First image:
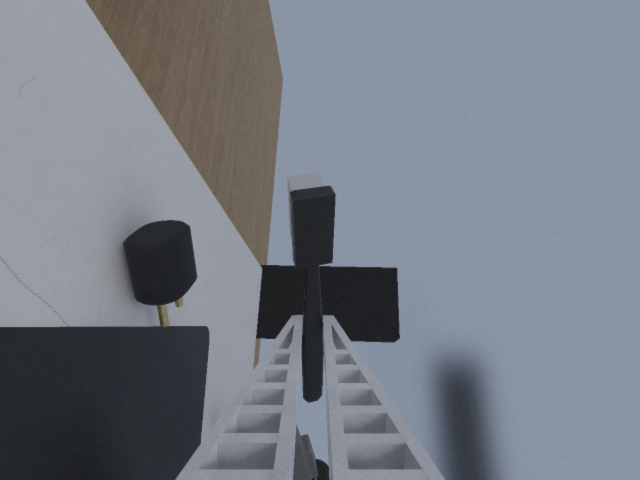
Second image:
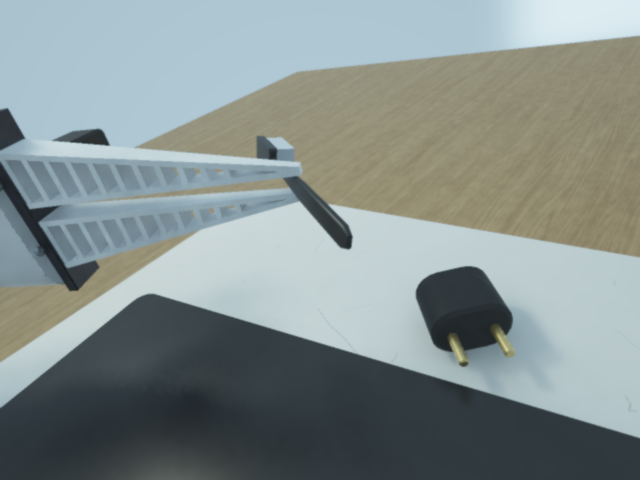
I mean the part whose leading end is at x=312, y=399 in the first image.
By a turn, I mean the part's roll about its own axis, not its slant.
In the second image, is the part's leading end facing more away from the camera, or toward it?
Toward

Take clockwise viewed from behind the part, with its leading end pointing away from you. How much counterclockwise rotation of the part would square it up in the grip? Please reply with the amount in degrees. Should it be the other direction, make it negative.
-14
